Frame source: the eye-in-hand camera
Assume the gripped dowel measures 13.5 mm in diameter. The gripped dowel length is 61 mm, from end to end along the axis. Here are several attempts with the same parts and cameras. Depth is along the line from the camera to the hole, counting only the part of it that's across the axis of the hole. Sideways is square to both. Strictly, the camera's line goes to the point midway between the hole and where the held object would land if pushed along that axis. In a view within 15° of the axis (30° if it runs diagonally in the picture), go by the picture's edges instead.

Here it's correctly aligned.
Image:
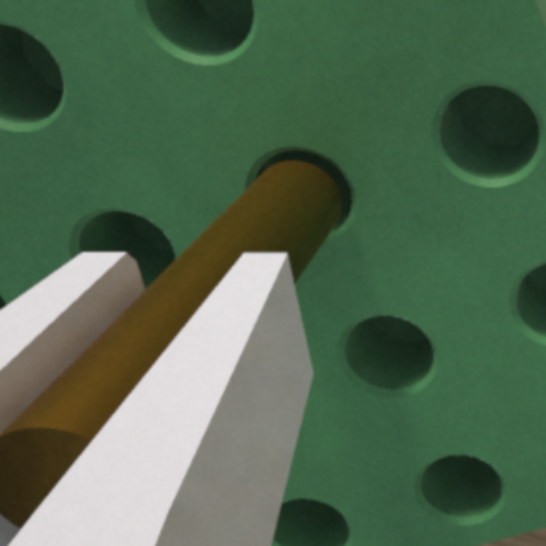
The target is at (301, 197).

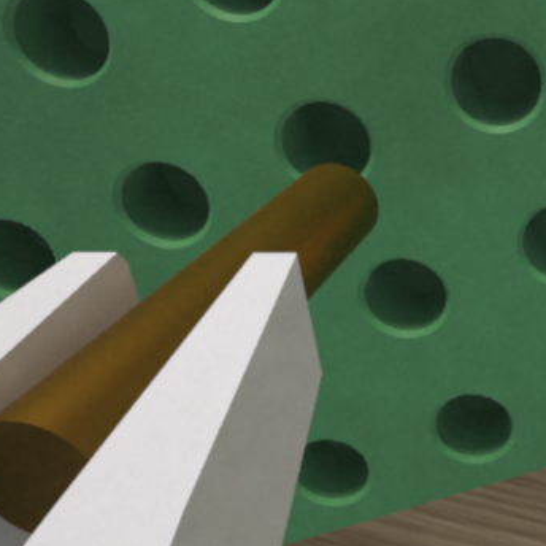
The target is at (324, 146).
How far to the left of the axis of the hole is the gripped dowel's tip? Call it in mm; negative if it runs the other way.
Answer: -6
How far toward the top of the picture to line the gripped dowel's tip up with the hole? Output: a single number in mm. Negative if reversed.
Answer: +4
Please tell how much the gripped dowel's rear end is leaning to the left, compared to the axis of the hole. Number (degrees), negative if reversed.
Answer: +8
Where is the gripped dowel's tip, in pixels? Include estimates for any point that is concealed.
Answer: (337, 203)

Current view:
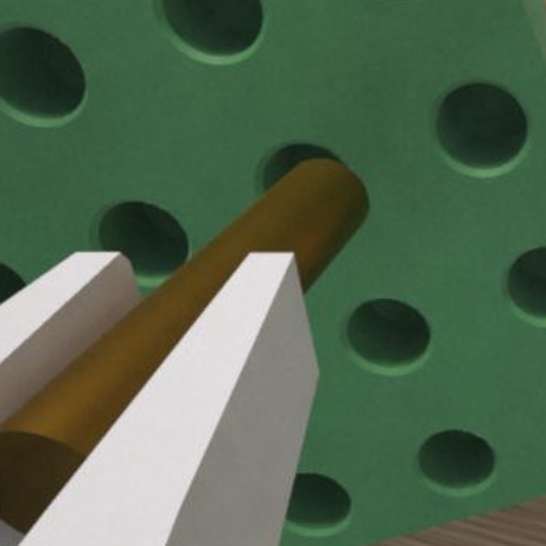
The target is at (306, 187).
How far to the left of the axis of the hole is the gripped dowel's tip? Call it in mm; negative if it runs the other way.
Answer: -7
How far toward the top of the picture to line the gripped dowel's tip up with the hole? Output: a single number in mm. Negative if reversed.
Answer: -3
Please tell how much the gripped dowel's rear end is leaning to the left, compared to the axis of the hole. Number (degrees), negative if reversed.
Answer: +7
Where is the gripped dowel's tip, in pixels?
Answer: (327, 198)

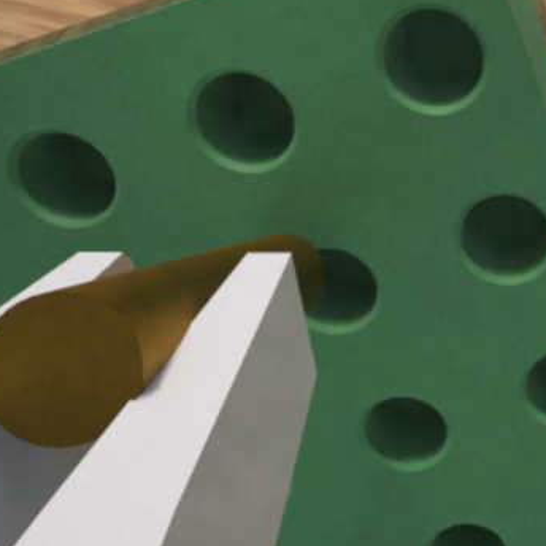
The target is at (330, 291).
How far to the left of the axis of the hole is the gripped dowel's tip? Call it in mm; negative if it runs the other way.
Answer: +8
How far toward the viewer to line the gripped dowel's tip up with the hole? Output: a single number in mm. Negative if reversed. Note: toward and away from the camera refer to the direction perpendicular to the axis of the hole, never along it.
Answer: -3
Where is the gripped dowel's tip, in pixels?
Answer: (282, 275)

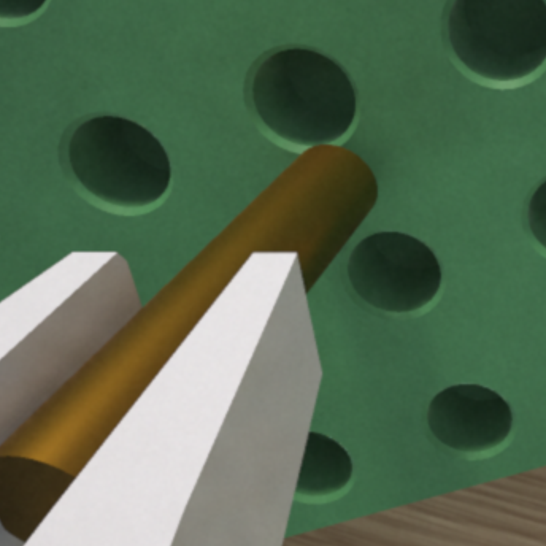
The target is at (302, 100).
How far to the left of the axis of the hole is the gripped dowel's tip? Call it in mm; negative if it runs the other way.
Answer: -4
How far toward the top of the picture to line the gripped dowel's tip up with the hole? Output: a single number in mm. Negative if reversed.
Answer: +13
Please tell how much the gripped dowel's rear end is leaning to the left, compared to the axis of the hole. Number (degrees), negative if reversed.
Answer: +8
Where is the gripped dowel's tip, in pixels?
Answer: (336, 183)

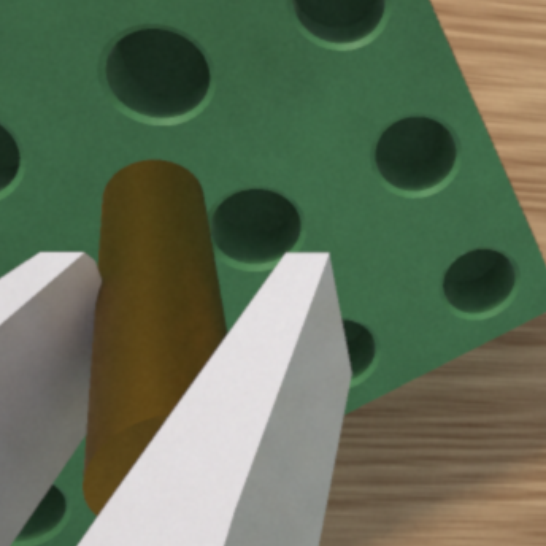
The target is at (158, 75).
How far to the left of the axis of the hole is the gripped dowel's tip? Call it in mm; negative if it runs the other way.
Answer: -7
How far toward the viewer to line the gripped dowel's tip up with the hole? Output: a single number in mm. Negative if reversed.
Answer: +13
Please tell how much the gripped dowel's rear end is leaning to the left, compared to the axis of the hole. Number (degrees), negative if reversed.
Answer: -8
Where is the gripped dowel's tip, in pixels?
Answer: (154, 200)

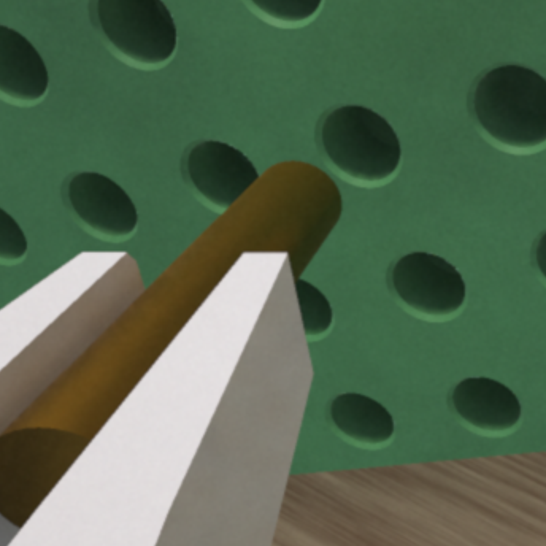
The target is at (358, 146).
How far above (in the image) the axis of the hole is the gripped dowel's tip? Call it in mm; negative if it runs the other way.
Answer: 0
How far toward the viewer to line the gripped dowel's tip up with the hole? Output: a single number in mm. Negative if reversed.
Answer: -3
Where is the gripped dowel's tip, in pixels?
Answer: (298, 200)
